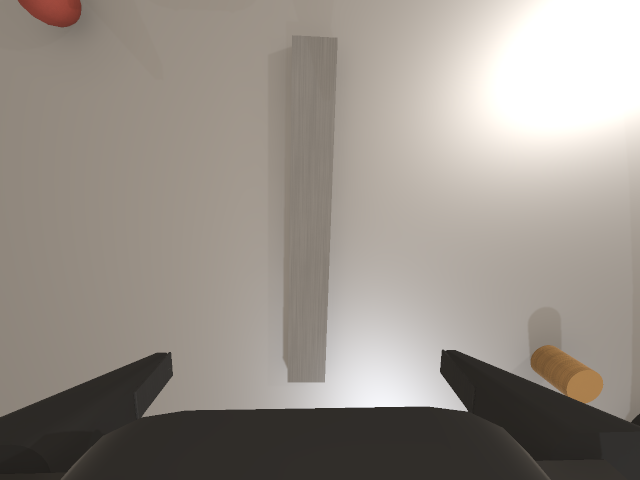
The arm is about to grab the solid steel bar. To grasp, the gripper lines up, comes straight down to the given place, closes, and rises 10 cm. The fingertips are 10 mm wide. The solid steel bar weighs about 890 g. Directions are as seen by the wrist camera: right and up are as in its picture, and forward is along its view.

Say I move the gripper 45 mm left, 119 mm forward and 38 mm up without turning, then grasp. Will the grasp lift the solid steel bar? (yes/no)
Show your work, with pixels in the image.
Open fingertips: (194, 249) and (321, 250)
Their height above the table: 4 mm
Way in: a finger hits the solid steel bar at (321, 247).
Answer: no

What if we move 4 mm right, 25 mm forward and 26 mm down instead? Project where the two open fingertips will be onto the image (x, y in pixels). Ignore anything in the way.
(209, 395) and (424, 392)

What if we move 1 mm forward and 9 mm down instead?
(174, 386) and (438, 382)

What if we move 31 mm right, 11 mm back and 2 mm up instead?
(248, 372) and (545, 369)

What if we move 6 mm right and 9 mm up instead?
(187, 339) and (455, 337)
